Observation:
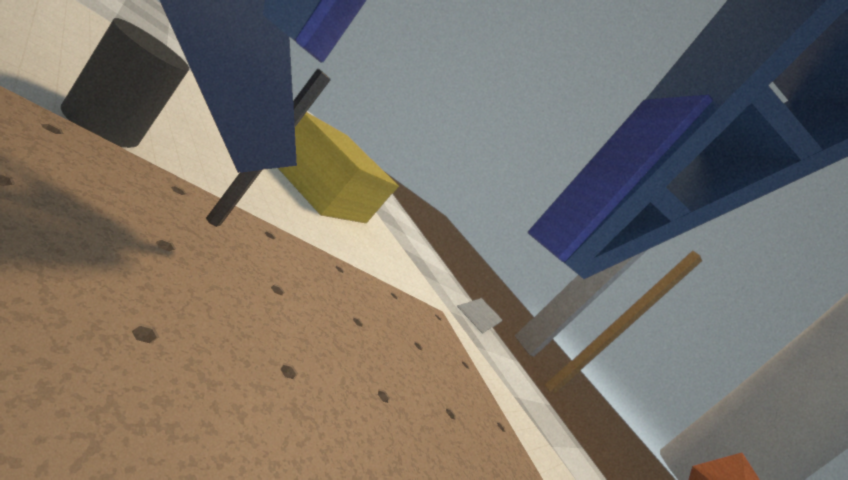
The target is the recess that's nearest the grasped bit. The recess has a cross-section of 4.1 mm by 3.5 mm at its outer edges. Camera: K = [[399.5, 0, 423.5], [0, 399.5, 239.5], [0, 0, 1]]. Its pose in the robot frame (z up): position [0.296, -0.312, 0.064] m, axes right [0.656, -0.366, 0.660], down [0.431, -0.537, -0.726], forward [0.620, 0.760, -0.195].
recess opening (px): (165, 244)
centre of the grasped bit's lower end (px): (212, 222)
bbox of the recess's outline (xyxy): [156, 238, 174, 250]
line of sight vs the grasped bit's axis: 65 deg
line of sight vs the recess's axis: 58 deg
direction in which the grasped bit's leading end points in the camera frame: [-0.65, 0.74, 0.17]
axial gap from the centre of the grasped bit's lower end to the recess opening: 10.2 mm
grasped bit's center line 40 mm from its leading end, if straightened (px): (317, 84)
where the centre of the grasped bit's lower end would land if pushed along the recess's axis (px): (188, 254)
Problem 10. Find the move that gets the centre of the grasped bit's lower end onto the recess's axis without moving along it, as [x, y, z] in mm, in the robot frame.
[-5.2, 0.1, 0.0]
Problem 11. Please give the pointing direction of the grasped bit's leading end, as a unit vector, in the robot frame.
[0.00, -0.03, -1.00]
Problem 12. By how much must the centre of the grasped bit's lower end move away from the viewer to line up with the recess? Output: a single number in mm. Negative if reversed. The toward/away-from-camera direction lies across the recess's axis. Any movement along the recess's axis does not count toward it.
-1.1
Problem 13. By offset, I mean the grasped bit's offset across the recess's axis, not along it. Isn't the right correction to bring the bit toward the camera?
Yes
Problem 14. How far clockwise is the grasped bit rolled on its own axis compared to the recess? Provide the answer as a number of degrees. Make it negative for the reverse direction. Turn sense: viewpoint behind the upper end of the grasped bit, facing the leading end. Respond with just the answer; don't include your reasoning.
2
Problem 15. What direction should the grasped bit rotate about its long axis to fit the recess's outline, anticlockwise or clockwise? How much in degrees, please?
anticlockwise, 2 deg
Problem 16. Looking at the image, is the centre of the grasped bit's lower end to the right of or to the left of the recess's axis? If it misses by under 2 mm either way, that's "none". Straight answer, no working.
right
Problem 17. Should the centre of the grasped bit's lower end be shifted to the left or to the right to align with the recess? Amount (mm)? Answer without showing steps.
left, 5.0 mm
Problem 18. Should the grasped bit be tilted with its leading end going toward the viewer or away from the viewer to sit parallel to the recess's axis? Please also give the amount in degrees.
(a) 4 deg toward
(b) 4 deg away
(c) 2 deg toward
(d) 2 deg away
d
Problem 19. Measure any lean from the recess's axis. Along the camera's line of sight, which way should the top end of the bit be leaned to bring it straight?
Toward the camera
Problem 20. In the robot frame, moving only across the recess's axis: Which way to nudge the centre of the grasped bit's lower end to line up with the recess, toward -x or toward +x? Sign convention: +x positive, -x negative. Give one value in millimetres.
-5.2
